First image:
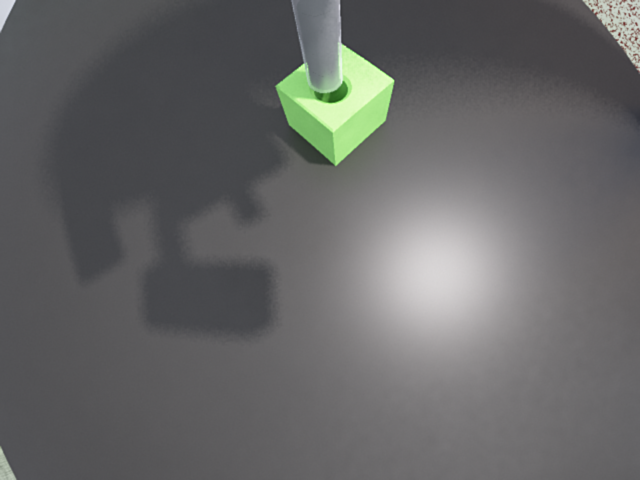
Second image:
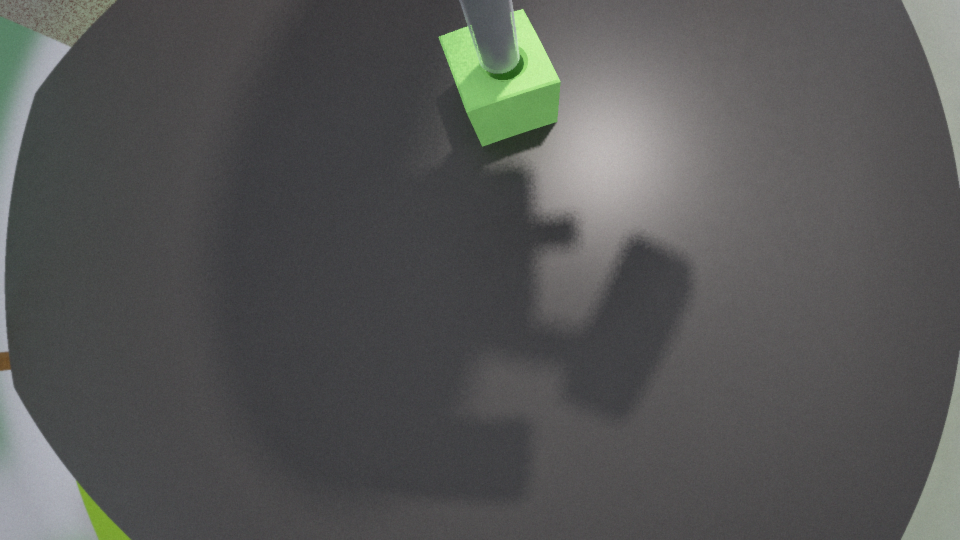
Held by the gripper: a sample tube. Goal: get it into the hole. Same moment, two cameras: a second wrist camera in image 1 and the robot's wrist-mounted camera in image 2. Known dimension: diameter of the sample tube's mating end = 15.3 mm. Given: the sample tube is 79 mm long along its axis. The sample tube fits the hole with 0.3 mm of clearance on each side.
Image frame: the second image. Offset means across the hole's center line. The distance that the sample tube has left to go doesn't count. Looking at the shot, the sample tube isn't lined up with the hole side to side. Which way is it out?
Left
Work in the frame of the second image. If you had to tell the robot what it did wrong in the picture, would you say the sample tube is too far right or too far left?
I'd say it's too far left.
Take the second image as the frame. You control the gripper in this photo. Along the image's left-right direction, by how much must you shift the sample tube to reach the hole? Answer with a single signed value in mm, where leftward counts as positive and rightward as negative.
-1 mm
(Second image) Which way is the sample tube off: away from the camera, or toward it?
toward
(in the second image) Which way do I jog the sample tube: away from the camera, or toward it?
away
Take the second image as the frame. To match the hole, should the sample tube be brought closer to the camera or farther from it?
Farther
